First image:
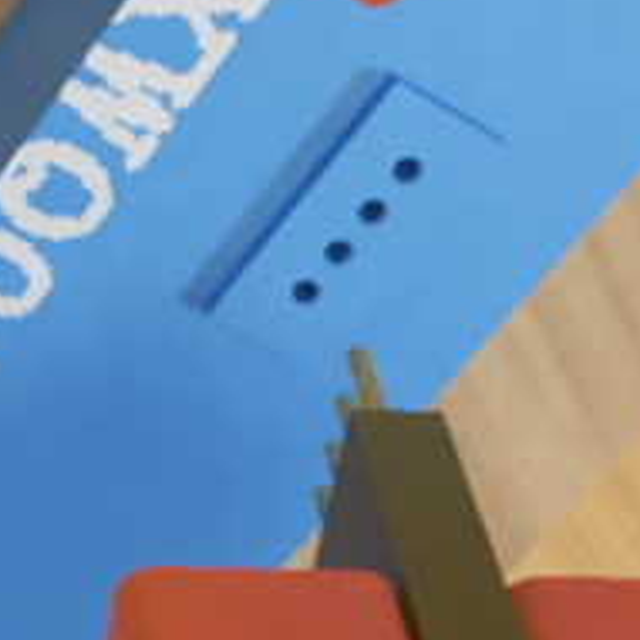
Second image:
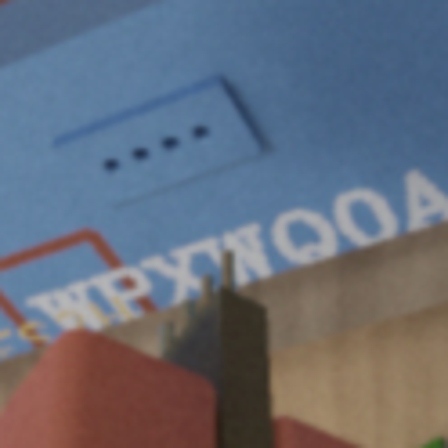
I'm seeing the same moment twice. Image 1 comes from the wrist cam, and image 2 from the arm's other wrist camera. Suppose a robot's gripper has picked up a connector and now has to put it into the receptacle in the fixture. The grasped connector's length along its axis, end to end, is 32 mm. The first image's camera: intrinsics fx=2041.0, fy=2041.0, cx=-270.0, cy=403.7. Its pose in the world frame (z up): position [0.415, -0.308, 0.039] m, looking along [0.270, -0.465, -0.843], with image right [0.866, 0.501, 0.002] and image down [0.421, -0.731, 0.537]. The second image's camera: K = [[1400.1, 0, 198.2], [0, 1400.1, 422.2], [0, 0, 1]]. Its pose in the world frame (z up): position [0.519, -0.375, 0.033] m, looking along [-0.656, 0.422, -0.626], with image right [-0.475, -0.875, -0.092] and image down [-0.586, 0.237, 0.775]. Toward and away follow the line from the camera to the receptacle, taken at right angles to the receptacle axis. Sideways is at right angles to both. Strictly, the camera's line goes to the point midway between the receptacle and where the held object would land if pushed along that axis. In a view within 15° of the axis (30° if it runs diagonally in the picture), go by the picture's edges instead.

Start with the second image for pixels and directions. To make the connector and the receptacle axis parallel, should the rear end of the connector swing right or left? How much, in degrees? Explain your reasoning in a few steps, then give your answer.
Tip at (197, 291)
10 mm back along its center line: (197, 396)
If it were straight, that would be at (182, 403)
The difference has a component of 13.0 px right
At about 15.78 px/mm, that's 13.0 / 15.78 = 0.8 mm
Its rear end leans asin(0.8 / 10) = 5° that way, so its tip points left
Answer: left, 5 degrees
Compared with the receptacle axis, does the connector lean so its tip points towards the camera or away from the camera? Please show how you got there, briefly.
If it were straight, the connector would be seen about 46° from end-on
It's seen about 42° from end-on
Its rear end leans 46 - 42 = 4° towards the camera, so its tip points away from the camera
Answer: away
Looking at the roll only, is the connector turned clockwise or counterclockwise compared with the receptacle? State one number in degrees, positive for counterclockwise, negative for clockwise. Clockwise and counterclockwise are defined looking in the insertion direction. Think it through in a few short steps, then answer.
Across its tip, its midline runs from (191, 288) to (203, 293)
Matched to the receptacle, that would run from (193, 286) to (201, 295)
So it's rolled about 30° counterclockwise
Answer: 30
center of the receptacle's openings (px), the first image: (355, 233)
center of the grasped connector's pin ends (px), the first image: (341, 425)
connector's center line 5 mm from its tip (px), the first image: (364, 503)
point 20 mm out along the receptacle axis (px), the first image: (485, 467)
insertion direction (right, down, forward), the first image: [0.00, -0.54, 0.84]
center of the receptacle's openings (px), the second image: (156, 150)
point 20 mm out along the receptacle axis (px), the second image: (122, 350)
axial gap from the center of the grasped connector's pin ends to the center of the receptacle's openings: 13.8 mm
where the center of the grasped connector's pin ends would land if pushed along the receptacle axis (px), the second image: (214, 157)
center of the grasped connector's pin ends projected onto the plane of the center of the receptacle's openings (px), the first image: (268, 270)
